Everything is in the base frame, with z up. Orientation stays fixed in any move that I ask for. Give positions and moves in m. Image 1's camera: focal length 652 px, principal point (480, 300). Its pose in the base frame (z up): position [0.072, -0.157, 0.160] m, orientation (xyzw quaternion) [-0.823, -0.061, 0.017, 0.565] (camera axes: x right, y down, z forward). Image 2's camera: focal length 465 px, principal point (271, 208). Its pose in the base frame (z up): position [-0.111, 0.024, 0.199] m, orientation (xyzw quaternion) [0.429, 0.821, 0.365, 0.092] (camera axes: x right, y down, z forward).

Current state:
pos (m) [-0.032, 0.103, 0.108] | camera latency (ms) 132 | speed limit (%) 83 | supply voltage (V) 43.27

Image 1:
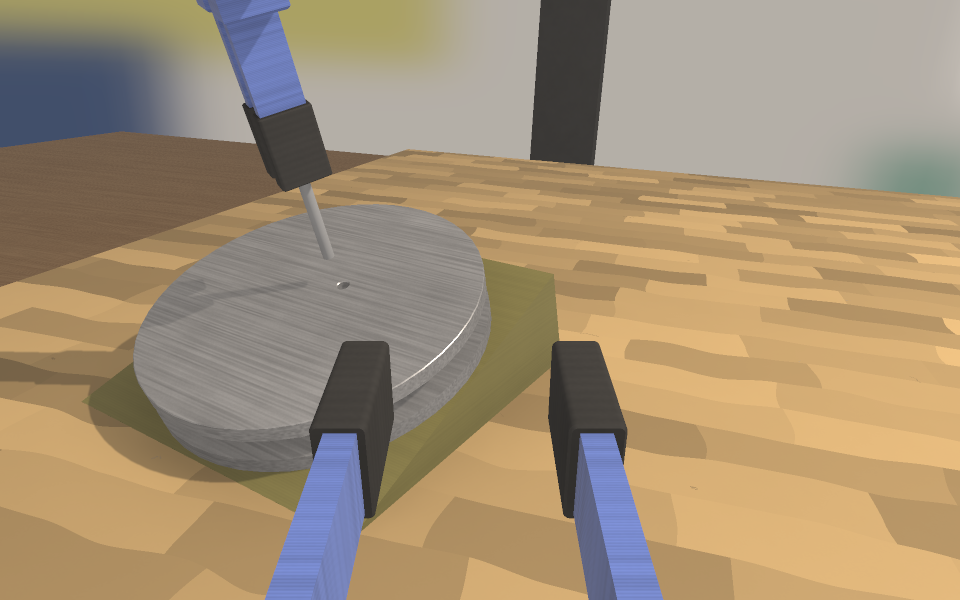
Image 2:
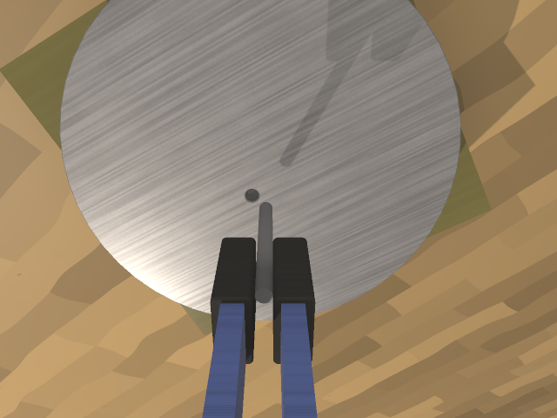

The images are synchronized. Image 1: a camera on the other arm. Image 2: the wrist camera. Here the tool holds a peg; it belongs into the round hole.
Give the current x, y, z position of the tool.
[-0.032, 0.103, 0.108]

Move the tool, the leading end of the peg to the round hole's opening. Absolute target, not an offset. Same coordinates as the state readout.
[-0.026, 0.103, 0.095]

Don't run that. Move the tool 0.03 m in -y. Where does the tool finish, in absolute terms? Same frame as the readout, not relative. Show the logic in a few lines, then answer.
Now at [-0.032, 0.103, 0.108]
Move by [0.000, -0.030, 0.000]
x: -0.032 + 0.000 = -0.032
y: 0.103 - 0.030 = 0.073
z: 0.108 + 0.000 = 0.108
Answer: [-0.032, 0.073, 0.108]
